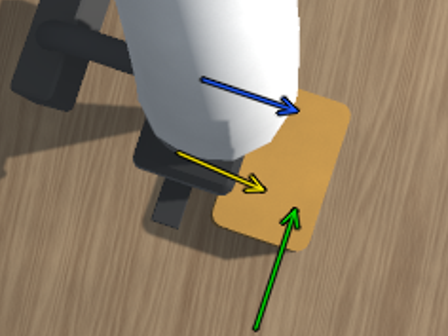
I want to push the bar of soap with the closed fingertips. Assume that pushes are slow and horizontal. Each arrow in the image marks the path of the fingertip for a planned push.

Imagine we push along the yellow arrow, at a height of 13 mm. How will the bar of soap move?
It slides, and turns counterclockwise by about 20° (seen from above).
